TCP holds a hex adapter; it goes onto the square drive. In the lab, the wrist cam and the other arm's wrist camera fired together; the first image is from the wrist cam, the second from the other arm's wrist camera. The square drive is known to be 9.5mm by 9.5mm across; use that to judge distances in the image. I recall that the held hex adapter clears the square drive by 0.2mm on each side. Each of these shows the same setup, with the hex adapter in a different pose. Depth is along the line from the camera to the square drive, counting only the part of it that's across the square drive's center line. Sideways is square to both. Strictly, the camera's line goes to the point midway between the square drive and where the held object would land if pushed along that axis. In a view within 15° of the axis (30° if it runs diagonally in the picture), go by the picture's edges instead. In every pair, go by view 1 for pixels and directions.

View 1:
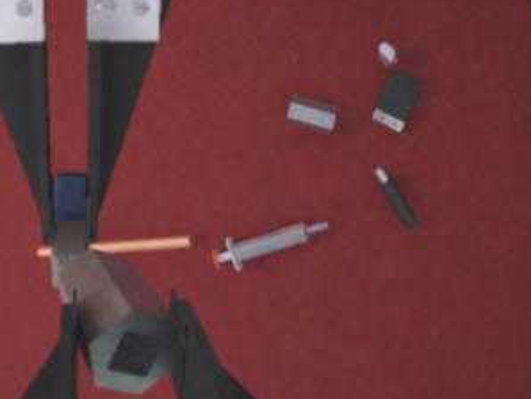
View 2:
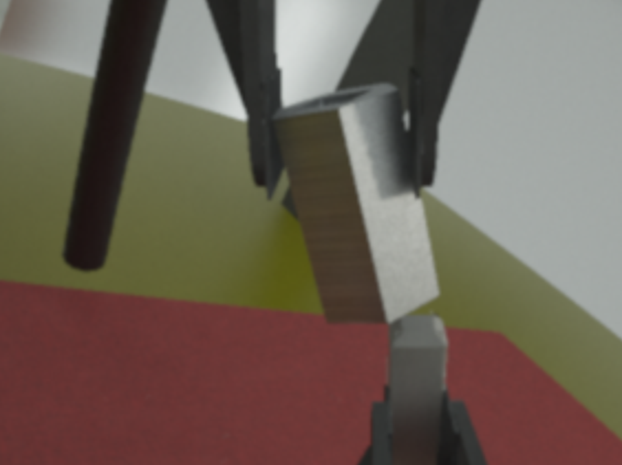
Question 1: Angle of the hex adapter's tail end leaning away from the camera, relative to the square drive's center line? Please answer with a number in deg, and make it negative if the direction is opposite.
+1
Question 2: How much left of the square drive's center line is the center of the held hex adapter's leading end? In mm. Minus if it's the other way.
-6.6
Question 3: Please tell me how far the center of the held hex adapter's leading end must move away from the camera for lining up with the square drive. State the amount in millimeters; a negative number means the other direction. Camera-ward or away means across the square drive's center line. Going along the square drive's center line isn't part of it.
-1.1
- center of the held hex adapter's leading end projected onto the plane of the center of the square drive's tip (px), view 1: (94, 277)

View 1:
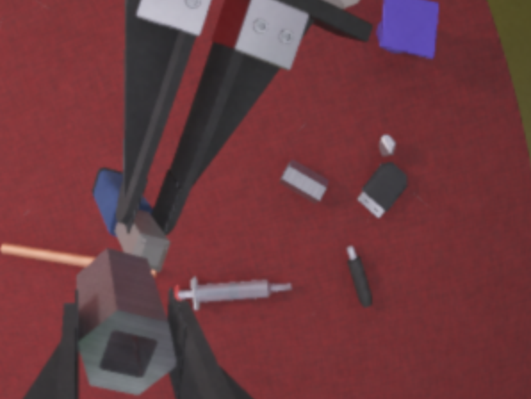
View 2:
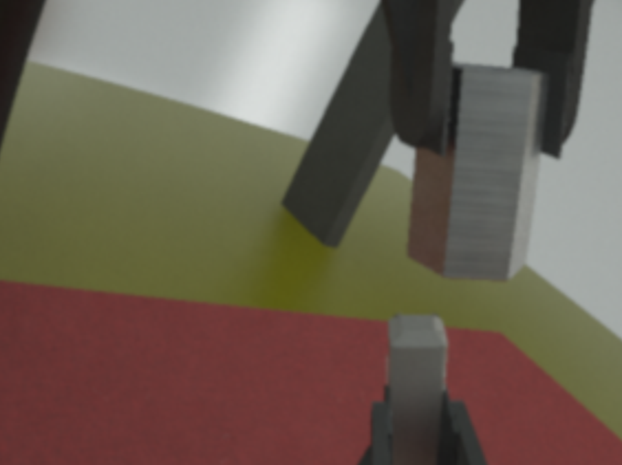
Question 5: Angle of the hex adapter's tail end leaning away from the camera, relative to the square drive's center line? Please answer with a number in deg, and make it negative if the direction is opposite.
0
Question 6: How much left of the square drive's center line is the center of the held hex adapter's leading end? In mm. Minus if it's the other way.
+11.7
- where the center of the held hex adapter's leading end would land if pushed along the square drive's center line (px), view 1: (112, 272)

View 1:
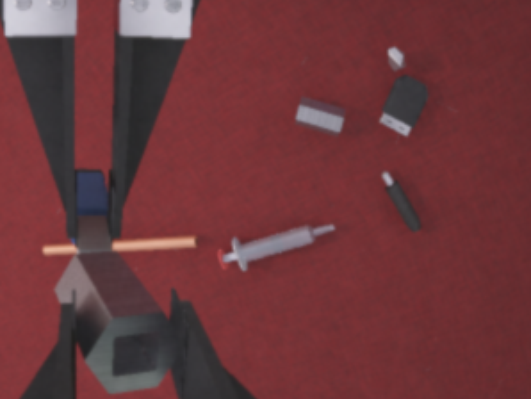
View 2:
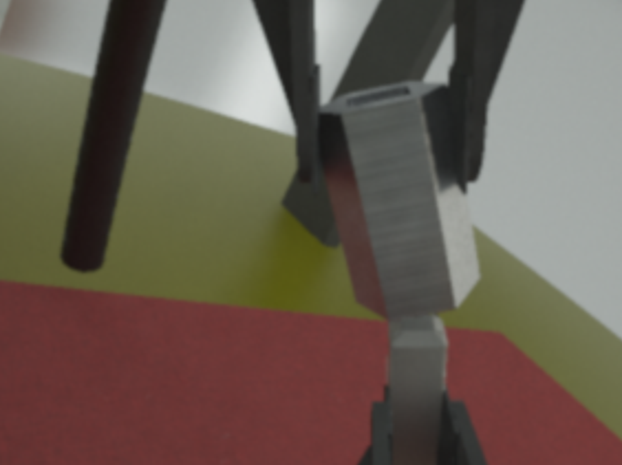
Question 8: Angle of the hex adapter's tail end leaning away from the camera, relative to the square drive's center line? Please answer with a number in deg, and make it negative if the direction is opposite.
+2
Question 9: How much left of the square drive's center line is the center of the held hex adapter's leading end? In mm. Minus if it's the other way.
+0.3
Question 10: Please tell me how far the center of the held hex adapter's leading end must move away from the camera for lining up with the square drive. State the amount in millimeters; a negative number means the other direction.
-2.4
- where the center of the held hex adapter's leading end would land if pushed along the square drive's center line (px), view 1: (94, 277)

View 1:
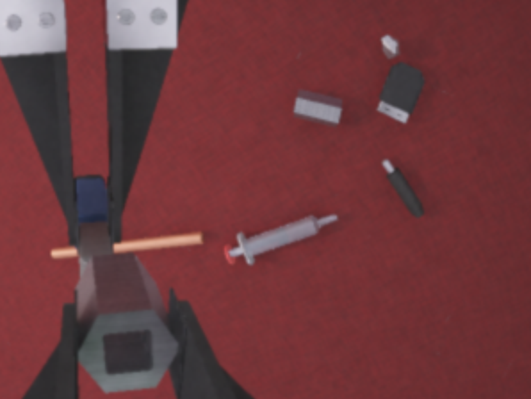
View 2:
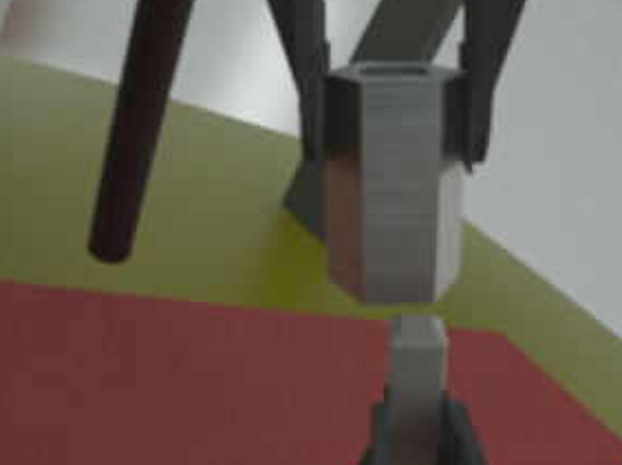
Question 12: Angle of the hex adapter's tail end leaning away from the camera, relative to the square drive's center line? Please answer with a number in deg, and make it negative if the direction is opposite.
-2
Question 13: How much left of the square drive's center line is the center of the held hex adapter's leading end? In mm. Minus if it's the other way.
-4.2
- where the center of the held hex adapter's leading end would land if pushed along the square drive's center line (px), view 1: (113, 274)

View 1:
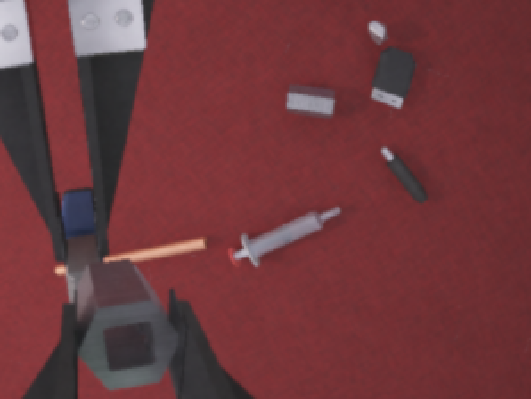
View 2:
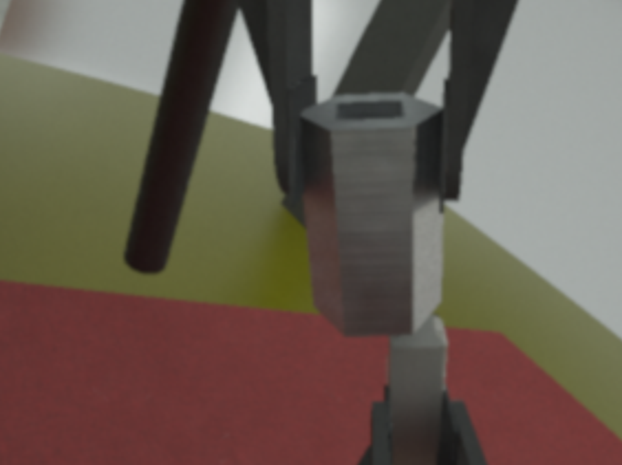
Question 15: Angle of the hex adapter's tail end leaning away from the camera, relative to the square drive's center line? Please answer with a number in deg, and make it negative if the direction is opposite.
-6
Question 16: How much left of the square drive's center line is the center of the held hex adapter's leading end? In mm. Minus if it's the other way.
-6.8
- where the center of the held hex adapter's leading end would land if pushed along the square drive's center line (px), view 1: (111, 289)

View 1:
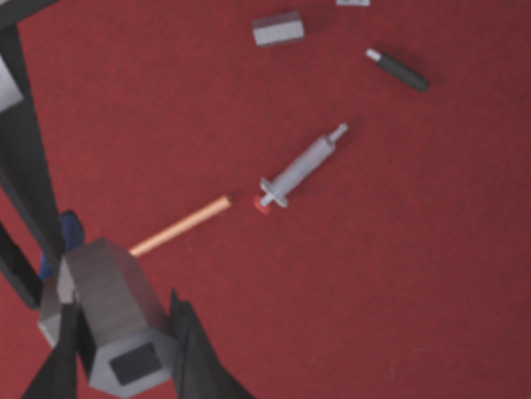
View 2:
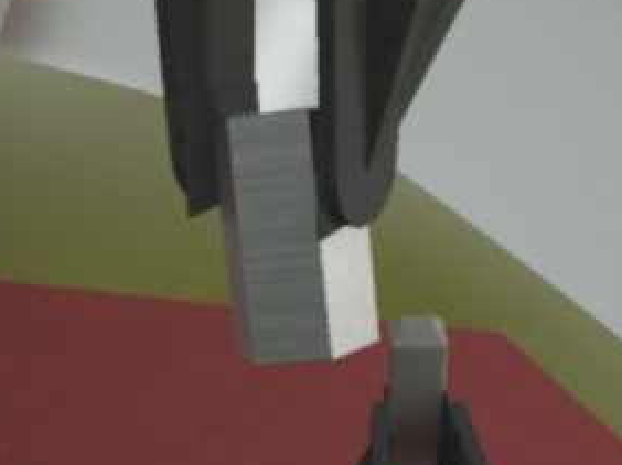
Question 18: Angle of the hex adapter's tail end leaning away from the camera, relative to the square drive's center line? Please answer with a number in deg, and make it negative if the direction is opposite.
+13
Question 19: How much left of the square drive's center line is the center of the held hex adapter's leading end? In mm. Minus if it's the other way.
-9.4
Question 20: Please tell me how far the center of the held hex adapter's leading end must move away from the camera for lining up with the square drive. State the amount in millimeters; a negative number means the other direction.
+20.4
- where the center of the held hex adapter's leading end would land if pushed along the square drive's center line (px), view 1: (94, 266)
